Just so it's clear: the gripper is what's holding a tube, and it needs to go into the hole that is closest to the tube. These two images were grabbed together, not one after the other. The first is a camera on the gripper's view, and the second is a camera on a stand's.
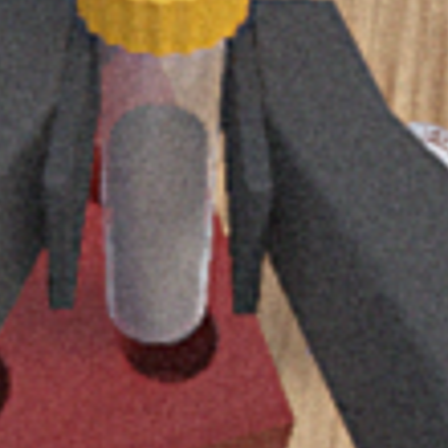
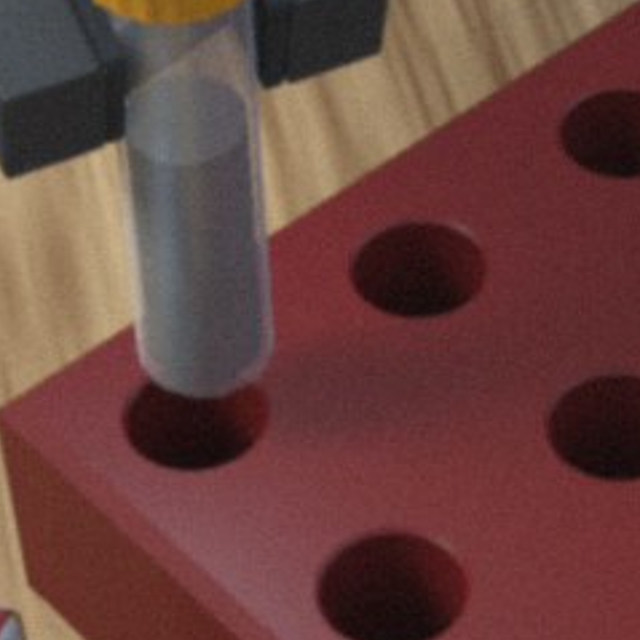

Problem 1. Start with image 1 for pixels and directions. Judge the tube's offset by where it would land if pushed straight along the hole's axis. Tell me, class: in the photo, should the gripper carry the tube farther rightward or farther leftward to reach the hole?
It should carry it farther rightward.
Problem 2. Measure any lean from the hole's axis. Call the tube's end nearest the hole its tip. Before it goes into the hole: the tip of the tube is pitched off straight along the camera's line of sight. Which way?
Toward the lens
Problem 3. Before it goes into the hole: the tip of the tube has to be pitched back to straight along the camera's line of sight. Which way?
Away from the lens
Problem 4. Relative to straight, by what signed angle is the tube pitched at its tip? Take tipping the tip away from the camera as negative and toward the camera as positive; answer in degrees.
+3°
